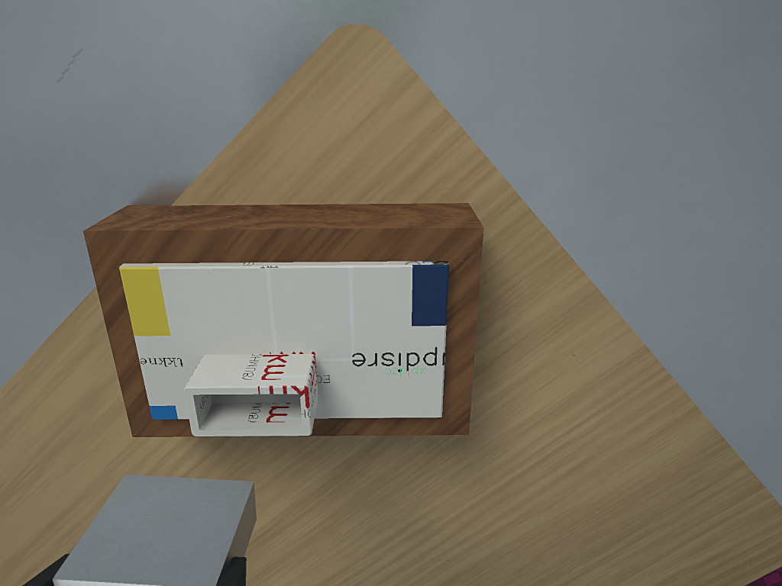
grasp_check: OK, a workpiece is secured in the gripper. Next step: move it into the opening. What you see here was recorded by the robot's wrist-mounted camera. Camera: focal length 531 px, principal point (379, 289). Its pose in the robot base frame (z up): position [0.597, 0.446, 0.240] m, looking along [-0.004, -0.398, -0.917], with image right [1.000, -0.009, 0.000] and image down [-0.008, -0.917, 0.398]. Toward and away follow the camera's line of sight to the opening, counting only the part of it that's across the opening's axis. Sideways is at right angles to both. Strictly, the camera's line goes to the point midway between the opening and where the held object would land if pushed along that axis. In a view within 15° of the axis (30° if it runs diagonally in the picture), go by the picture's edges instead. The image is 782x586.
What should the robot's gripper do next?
Swing the workpiece's tail end 2.7° right, pivoting on its leading end. Twist it 2.3° counterclockwise, as seen from its tail end. Shift the workpiece 6 mm right and 2 mm to the far side. Then push it straight in.
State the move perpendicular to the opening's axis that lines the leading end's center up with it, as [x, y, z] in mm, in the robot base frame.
[4.6, -4.0, 0.0]
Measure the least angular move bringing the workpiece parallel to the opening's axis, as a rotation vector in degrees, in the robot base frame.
[2, 2, 0]
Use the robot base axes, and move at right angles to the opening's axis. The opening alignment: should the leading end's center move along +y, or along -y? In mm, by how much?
-y, 4 mm
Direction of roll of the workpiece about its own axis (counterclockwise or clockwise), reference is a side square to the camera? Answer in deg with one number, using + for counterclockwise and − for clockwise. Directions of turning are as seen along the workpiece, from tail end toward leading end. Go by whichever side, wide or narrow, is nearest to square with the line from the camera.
25.7
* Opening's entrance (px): (248, 412)
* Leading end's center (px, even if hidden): (193, 494)
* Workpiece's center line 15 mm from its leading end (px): (167, 544)
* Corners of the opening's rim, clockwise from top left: (192, 394), (299, 393), (302, 429), (199, 430)
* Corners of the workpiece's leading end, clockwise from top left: (131, 475), (251, 481), (253, 513), (136, 506)
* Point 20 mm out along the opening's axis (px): (232, 456)
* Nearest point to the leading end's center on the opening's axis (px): (213, 506)
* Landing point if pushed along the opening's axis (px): (232, 402)
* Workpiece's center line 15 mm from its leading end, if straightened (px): (170, 546)
